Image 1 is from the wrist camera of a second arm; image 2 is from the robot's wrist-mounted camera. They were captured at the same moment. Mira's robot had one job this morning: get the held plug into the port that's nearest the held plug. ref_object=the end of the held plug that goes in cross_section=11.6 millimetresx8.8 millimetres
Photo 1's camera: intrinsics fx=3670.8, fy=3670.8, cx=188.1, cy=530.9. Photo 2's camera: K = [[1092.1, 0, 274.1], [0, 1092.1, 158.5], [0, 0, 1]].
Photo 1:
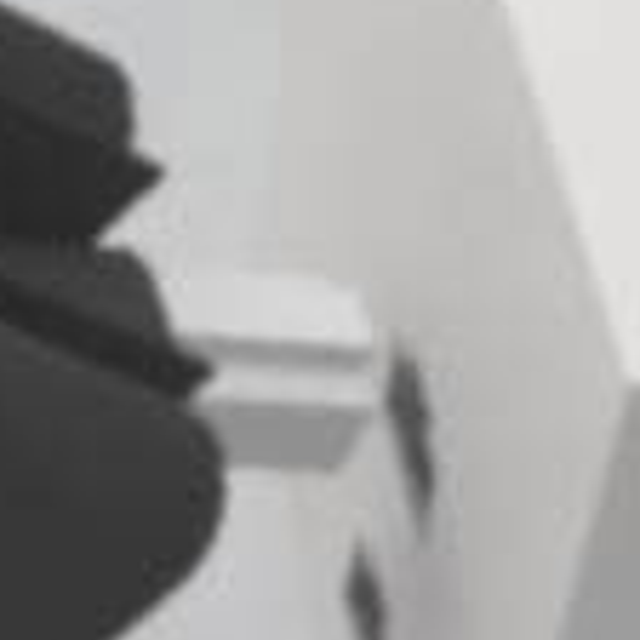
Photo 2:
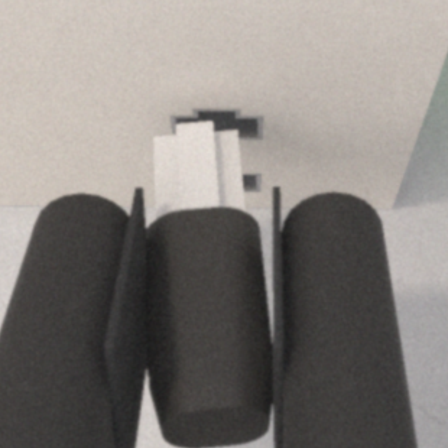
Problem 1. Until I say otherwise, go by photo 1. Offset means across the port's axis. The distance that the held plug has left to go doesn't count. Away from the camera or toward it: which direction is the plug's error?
Toward the camera.
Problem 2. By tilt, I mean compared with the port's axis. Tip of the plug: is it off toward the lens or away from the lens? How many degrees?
Away from the lens, 17°
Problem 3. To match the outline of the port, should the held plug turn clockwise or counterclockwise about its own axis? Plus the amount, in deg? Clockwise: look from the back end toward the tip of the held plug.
1° clockwise
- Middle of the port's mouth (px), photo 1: (409,440)
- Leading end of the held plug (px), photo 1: (335,375)
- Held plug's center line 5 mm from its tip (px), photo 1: (269,370)
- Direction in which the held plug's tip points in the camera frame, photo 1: [0.89, 0.04, 0.46]
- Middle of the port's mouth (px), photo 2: (217,127)
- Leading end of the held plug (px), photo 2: (197,147)
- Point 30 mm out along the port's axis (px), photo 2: (212,329)
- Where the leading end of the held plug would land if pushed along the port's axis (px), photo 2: (198,115)
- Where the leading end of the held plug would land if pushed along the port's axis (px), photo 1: (410,369)
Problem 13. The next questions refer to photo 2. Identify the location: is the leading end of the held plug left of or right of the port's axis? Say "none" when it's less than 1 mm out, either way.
Left
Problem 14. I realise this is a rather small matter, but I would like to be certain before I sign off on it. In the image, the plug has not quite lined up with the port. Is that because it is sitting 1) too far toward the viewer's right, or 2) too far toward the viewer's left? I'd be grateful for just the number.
2
